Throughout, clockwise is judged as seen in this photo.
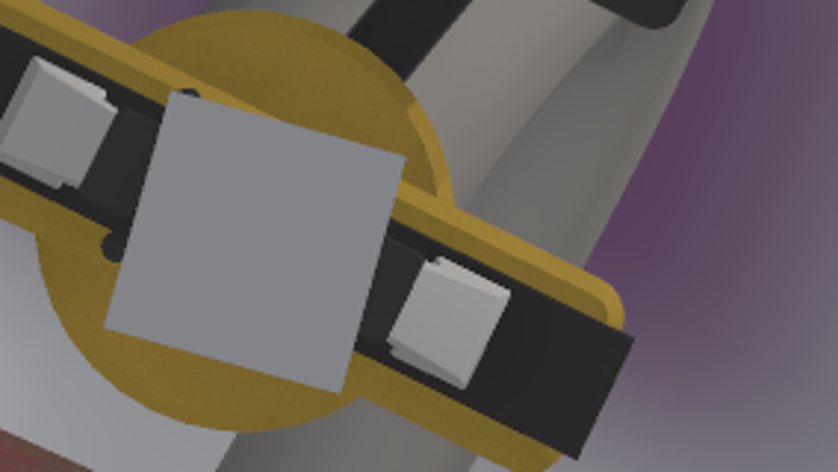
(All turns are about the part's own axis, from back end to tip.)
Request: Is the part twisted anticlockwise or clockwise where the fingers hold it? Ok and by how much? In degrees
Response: 11° anticlockwise
